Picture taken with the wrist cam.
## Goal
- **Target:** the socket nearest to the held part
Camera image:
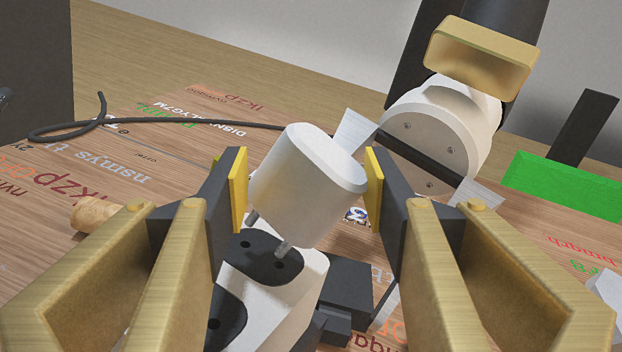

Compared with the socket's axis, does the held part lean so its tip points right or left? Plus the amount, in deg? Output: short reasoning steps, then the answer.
Tip at (262, 239)
50 mm back along its center line: (328, 155)
If it were straight, that would be at (287, 135)
The difference has a component of 44.7 px right
At about 2.65 px/mm, that's 44.7 / 2.65 = 16.9 mm
Its top leans asin(16.9 / 50) = 20° that way, so its tip points left
Final answer: Left, 20 deg

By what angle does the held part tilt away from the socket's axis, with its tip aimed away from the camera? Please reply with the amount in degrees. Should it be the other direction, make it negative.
3

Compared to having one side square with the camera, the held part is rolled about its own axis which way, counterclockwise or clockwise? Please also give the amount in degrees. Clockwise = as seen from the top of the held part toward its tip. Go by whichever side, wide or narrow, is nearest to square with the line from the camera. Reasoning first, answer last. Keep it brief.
Across its tip, its midline runs from (244, 220) to (281, 258)
Square to the camera, that would run from (242, 222) to (283, 256)
So it's rolled about 12° clockwise
Final answer: Clockwise, 12 deg

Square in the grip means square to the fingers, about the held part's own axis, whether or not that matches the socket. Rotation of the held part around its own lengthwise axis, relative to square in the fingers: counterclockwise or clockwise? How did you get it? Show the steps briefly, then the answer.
Across its tip, its midline runs from (244, 220) to (281, 258)
Square in the fingers, that would run from (239, 228) to (285, 250)
So it's rolled about 32° clockwise
Final answer: Clockwise

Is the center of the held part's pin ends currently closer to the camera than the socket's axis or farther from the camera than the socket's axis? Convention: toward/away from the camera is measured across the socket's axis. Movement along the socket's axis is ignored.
Closer

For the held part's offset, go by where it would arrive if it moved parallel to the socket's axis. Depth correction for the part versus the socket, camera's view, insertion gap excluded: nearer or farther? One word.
farther

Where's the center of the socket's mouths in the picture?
(261, 254)

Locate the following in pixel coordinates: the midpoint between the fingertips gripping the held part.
(305, 171)

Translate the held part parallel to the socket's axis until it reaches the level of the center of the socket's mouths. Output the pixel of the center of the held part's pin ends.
(258, 257)
